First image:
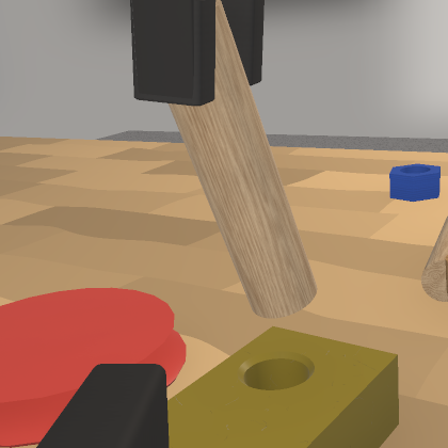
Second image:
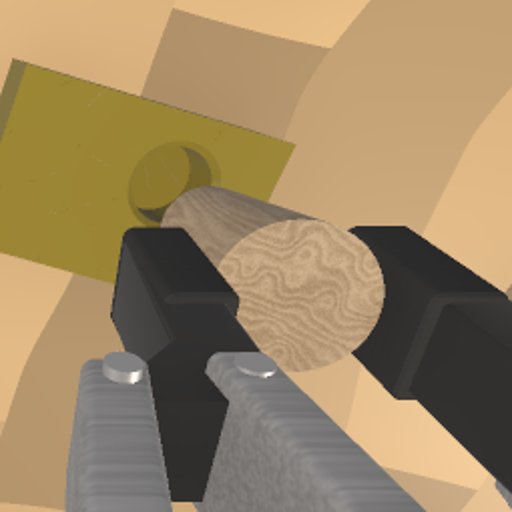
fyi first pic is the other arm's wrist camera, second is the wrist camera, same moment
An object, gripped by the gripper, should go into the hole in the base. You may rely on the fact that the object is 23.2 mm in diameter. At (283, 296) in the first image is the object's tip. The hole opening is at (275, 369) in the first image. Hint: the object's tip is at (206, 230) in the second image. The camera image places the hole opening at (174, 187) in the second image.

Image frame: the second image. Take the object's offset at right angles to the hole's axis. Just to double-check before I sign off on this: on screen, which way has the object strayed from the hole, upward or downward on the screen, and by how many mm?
Downward, 5 mm
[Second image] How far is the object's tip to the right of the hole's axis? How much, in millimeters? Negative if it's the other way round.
0
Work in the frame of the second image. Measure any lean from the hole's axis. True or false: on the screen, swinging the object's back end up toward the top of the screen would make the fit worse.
True
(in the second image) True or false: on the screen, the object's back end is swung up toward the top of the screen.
True
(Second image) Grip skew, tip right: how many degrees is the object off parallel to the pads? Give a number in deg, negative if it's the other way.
14
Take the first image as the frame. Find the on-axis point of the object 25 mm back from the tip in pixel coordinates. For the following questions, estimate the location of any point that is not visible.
(260, 234)
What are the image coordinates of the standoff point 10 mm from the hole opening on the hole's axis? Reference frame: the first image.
(273, 344)
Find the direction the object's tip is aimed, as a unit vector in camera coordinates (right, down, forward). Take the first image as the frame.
[0.30, 0.81, 0.51]
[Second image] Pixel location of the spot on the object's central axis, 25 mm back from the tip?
(221, 241)
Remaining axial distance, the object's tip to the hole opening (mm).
29 mm
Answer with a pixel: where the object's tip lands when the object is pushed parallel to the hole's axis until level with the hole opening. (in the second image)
(170, 204)
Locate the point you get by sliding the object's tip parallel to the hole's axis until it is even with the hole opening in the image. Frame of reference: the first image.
(290, 371)
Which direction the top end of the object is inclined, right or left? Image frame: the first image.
It is inclined to the left.
